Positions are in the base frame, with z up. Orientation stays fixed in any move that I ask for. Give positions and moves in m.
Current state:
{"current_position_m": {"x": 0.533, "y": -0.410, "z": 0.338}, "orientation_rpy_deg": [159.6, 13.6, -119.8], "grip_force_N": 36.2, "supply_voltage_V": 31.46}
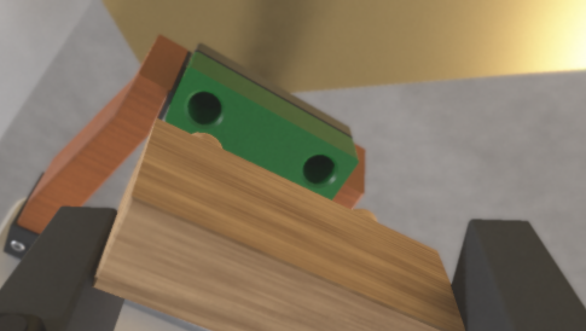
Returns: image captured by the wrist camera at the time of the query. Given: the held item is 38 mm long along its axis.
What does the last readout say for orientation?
[159.6, 13.6, -119.8]
